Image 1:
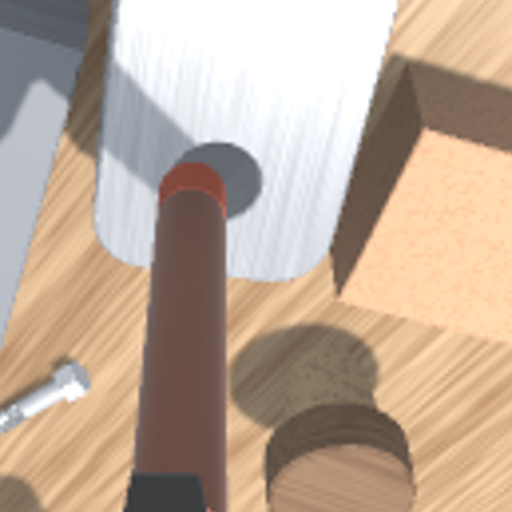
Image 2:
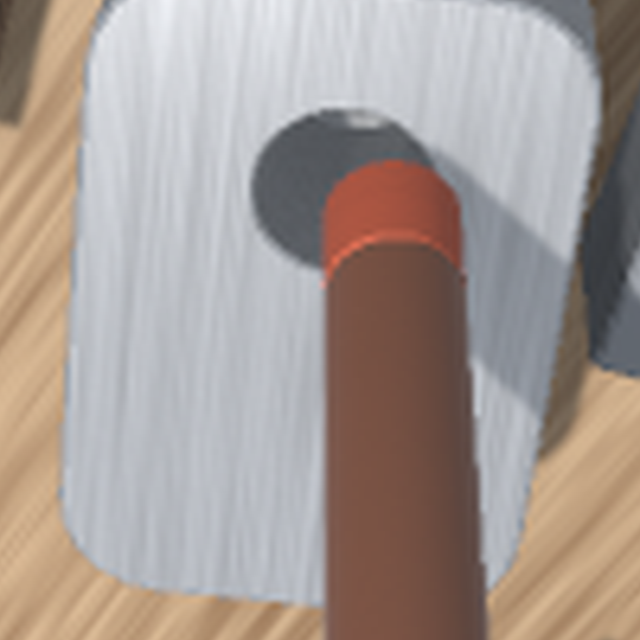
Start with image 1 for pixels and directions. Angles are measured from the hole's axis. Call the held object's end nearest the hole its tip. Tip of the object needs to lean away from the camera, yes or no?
No
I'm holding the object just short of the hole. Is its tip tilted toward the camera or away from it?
Away from the camera.
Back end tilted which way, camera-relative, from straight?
Toward the camera.
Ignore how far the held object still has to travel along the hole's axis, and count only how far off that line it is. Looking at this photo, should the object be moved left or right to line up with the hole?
It should be moved right.
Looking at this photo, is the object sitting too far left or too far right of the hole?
It's sitting too far left.
